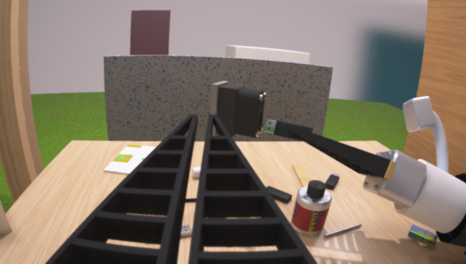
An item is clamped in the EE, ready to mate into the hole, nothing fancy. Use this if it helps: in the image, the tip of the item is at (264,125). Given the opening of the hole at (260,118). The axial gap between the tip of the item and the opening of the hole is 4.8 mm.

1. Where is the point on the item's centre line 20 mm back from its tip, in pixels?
(283,129)
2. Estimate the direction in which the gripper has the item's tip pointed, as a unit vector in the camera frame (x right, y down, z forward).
[-0.89, -0.21, 0.40]
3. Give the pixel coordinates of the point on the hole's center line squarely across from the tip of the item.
(265,119)
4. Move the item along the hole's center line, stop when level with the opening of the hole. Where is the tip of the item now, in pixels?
(260,124)
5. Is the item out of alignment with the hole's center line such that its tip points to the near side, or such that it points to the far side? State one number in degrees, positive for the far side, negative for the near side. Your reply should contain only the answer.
4
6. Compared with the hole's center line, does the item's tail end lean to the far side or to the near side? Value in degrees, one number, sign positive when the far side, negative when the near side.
-4
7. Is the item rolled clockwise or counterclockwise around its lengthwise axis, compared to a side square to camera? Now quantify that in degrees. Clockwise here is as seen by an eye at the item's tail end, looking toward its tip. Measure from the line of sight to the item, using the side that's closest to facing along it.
Can't tell exactly from this view: probably between 22° clockwise and 17° counterclockwise. I'd look again from closer, or from another side.
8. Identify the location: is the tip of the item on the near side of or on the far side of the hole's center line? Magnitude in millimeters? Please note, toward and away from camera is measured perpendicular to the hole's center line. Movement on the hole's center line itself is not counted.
Unclear from this view: probably between 4 mm to the near side and 14 mm to the far side. I'd look again from closer, or from another side.
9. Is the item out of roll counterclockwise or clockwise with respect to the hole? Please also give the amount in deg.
Hard to tell from this view: probably between 38° clockwise and 1° counterclockwise. I'd look again from closer, or from another side.
